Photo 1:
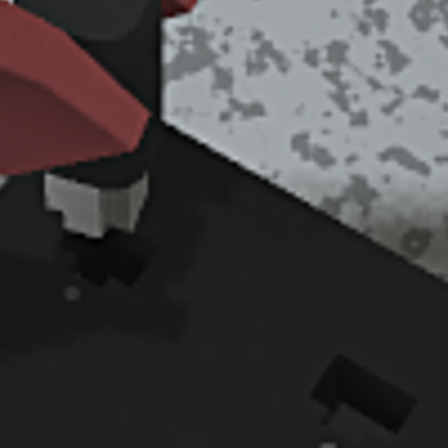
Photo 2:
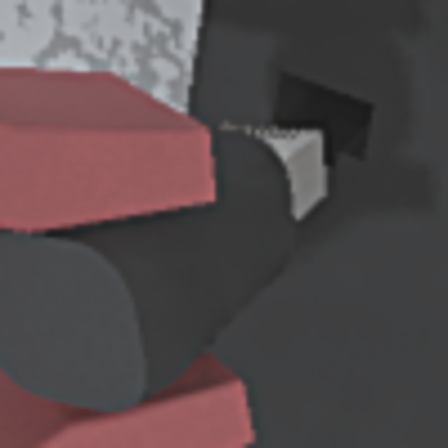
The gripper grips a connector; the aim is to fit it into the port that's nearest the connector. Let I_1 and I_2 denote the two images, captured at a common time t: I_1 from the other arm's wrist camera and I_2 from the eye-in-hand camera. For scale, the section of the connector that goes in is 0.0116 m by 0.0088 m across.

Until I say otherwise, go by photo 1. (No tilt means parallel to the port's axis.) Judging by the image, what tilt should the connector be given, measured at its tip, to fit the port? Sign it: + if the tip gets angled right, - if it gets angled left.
2°
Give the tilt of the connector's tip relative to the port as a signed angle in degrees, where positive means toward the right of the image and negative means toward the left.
-2°
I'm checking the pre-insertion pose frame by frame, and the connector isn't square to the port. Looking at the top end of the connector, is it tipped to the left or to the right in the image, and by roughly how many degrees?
To the right, about 2°
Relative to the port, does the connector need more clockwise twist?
Yes.
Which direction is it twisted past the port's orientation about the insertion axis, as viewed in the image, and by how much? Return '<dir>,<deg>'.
counterclockwise,15
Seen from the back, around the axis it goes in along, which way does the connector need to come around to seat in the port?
Clockwise
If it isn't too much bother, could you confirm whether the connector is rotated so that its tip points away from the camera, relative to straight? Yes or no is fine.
No
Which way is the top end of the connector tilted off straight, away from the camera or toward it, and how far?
Away from the camera, 2 degrees
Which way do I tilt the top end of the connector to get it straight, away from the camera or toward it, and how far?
Toward the camera, 2 degrees
